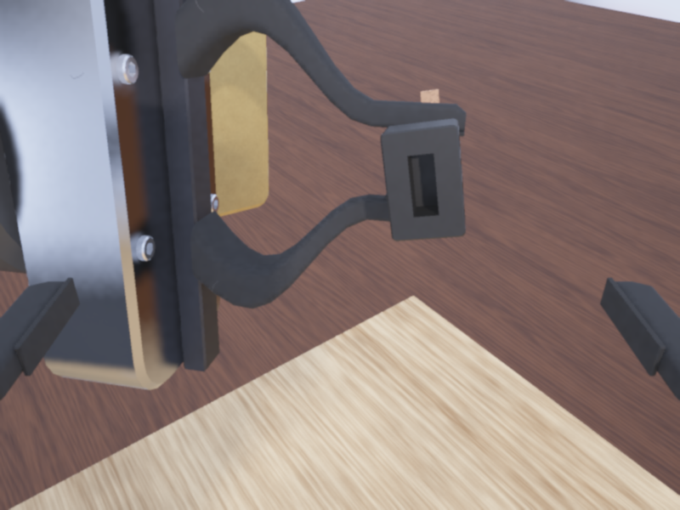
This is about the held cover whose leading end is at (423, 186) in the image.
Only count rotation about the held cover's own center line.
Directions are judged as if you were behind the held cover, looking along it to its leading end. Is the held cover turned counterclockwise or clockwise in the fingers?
Clockwise
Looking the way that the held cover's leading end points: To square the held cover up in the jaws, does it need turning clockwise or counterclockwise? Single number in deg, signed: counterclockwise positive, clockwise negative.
10
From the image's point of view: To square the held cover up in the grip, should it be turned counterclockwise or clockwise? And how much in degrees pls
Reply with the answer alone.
Clockwise, 10°
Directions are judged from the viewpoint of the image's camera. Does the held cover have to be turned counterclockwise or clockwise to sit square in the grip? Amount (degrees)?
Clockwise, 10°
